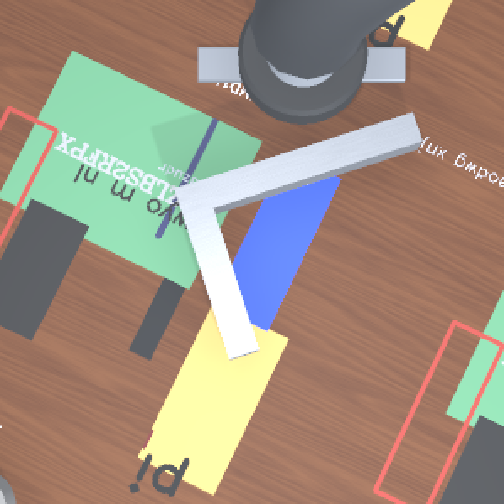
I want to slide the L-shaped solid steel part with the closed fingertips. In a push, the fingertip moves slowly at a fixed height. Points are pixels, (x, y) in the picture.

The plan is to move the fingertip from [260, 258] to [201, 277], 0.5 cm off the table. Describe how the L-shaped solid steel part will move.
It slides, and turns clockwise by about 10° (seen from above).
